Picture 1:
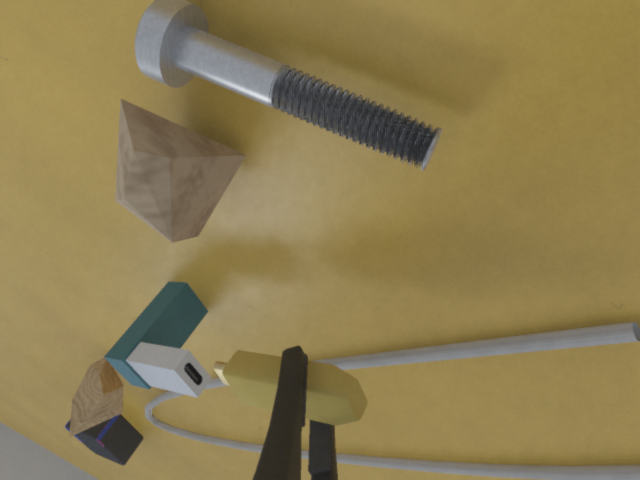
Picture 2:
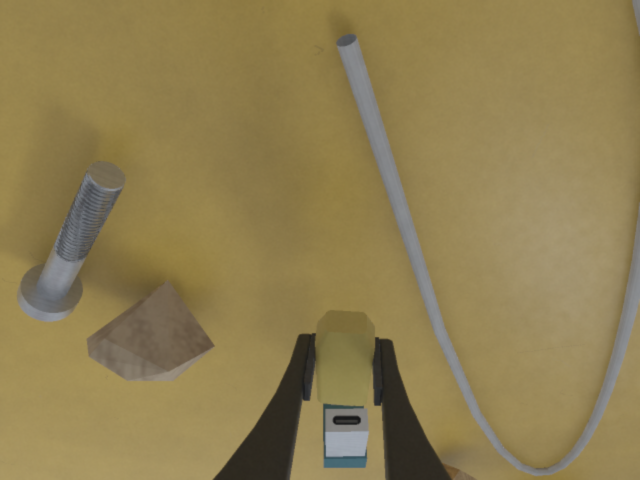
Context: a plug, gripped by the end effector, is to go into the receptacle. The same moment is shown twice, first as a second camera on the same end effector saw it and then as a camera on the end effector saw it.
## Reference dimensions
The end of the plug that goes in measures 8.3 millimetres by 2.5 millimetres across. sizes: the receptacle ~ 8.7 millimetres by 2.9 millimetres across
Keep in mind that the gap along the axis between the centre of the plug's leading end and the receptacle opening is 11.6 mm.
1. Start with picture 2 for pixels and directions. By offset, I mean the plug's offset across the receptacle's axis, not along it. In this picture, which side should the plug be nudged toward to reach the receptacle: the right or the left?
It should be nudged toward the right.

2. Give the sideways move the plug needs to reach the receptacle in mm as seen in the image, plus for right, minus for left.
+2 mm

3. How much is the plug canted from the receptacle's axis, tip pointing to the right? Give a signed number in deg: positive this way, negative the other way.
0.0

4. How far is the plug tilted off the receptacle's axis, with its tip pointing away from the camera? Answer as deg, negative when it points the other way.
0.0

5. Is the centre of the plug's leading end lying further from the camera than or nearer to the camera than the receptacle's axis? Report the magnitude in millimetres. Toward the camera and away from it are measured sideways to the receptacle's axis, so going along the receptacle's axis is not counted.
further, 1 mm

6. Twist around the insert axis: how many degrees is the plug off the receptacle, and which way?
4.8°, clockwise

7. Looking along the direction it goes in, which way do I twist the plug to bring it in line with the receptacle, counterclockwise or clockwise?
Twist it 4.8° counterclockwise.

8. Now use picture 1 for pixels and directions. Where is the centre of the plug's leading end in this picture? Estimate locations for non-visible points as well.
(221, 373)

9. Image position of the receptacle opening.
(193, 374)

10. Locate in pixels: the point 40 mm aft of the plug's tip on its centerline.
(344, 397)

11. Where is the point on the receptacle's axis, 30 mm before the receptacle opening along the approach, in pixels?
(273, 390)

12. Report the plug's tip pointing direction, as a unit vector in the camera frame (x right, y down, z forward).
[-0.81, 0.01, 0.58]

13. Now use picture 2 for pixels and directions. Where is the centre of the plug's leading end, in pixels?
(341, 401)

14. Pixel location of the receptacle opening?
(346, 420)

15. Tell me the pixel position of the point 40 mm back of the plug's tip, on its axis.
(345, 329)

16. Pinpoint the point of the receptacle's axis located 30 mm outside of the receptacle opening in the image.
(350, 376)

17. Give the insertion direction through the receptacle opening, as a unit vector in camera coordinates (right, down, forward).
[0.01, 0.64, 0.76]

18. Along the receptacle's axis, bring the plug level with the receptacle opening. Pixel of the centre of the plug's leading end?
(341, 416)

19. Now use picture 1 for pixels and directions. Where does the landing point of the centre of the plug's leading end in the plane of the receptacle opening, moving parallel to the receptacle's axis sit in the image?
(192, 367)

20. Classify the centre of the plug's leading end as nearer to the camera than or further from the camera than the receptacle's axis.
nearer

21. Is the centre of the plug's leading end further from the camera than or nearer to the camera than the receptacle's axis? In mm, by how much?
nearer, 1 mm

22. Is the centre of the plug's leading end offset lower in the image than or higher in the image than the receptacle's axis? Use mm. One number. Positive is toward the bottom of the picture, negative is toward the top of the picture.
-2

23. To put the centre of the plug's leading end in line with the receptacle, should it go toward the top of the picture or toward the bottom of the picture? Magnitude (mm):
down, 2 mm
